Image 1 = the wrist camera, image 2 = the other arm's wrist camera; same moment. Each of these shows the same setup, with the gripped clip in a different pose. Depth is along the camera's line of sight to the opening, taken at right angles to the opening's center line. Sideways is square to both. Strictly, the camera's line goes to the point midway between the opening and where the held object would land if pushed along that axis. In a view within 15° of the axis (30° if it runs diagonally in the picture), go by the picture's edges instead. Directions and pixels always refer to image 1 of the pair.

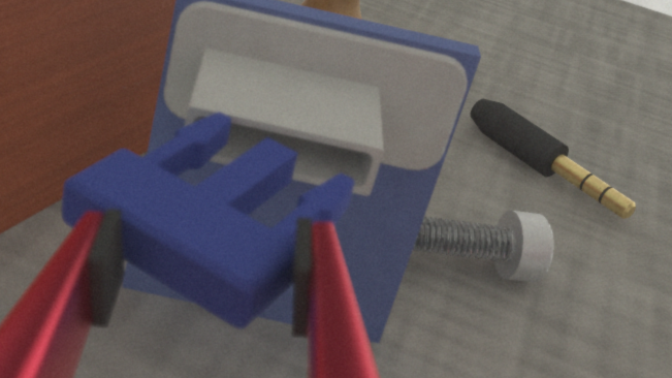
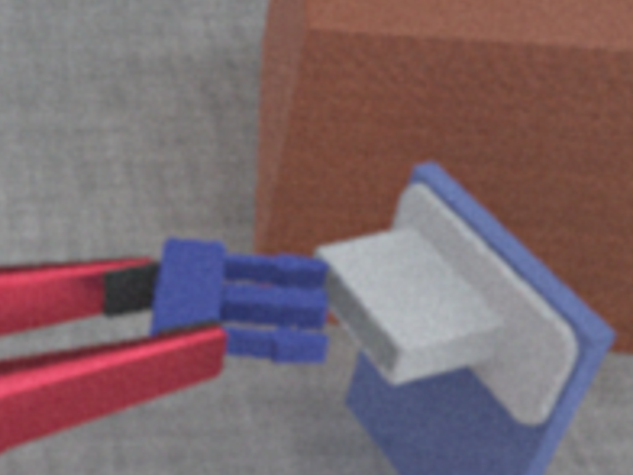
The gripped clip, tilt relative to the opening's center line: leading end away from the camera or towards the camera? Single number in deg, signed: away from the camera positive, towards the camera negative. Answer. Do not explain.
+1
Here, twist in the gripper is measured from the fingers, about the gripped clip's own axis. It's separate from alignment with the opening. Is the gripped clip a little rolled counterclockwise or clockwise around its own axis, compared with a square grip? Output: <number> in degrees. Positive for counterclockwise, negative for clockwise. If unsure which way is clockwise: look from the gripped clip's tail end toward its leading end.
-11
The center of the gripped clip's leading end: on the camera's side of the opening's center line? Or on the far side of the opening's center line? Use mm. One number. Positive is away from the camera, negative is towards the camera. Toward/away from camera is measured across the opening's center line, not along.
-3.1
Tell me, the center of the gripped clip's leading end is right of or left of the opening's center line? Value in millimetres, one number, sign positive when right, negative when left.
+0.2
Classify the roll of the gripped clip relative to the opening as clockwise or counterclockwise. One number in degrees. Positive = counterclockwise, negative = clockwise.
+2

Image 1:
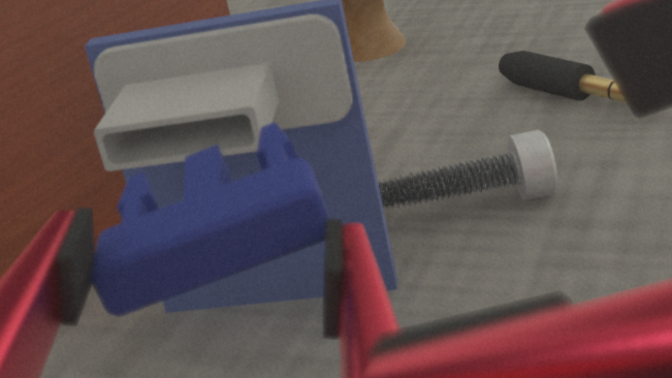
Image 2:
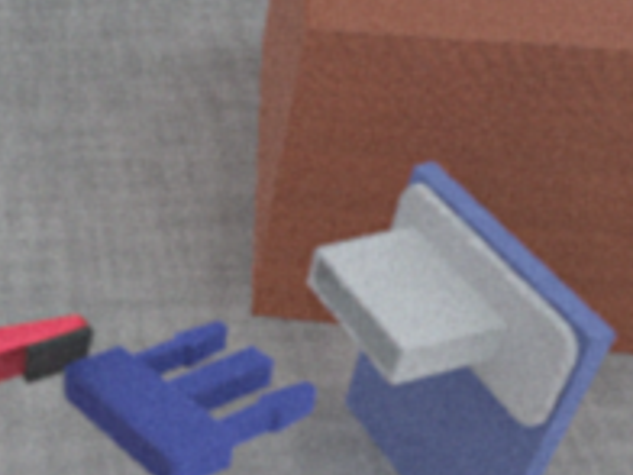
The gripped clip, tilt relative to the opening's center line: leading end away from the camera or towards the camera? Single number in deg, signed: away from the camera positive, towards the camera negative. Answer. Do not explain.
+11
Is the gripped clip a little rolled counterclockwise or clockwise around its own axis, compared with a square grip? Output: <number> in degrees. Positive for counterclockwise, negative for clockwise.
+22
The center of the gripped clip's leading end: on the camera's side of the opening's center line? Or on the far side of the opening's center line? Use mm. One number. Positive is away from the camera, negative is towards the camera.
-15.9
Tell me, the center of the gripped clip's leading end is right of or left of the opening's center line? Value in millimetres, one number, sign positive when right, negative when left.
+7.6
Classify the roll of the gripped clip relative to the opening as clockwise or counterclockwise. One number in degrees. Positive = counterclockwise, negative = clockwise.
+8

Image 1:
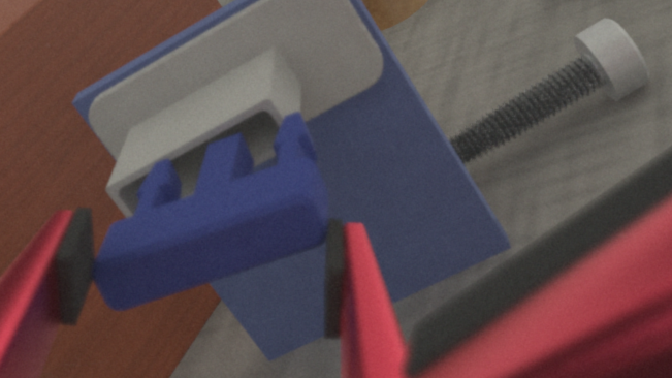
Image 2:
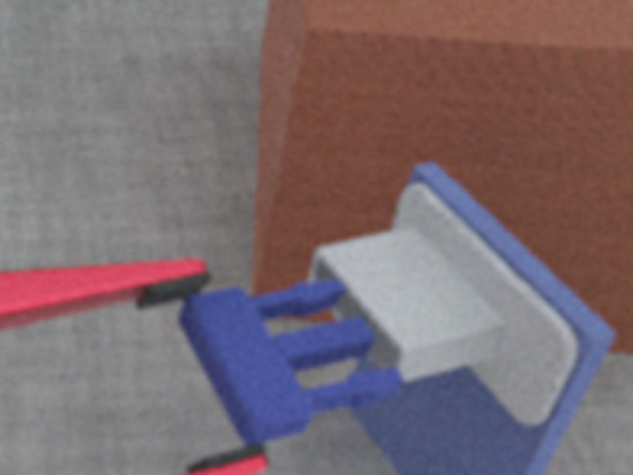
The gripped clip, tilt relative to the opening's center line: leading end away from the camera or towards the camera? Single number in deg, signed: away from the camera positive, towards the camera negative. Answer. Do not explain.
+2
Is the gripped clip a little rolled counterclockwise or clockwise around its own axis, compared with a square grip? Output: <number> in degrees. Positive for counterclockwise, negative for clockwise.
+24
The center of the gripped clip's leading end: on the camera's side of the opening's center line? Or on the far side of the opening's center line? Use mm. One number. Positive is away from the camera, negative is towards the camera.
-4.9
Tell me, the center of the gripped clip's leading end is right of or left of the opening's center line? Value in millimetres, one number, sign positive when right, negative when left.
+5.2
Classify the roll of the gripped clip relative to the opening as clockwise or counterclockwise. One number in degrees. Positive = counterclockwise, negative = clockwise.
-9

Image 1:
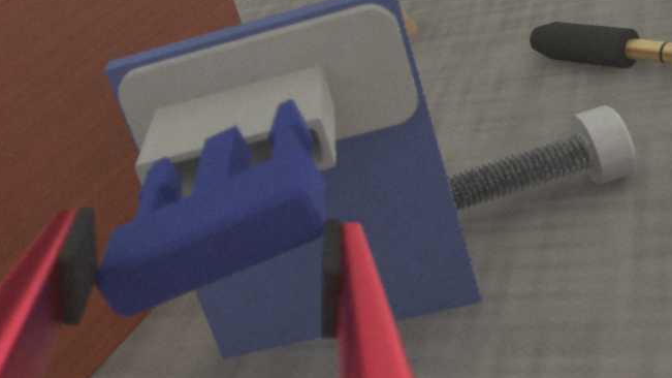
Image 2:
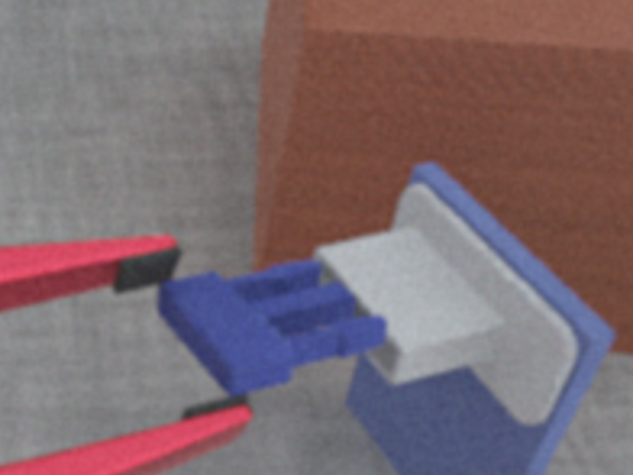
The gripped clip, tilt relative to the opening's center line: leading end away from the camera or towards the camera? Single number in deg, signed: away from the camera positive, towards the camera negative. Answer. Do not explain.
0
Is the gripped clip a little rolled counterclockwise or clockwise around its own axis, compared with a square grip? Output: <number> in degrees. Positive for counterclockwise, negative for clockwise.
+29
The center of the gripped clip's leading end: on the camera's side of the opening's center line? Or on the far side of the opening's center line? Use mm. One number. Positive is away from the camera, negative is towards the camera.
-6.3
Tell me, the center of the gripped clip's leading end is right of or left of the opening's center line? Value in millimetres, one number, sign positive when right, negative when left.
-1.7
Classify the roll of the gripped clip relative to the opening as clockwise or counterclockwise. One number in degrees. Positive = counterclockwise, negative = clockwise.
+10
